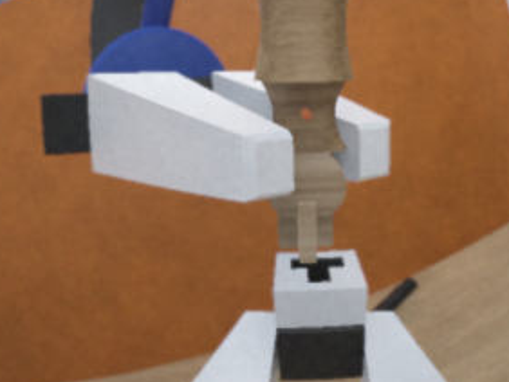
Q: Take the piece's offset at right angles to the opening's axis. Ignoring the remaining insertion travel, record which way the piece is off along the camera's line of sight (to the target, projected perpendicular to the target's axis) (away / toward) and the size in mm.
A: Toward, 9 mm

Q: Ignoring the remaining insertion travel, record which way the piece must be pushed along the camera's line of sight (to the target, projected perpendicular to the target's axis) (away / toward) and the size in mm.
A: Away, 9 mm

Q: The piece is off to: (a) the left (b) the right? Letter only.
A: a

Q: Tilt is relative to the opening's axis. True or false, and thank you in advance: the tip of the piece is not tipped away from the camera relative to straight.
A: False
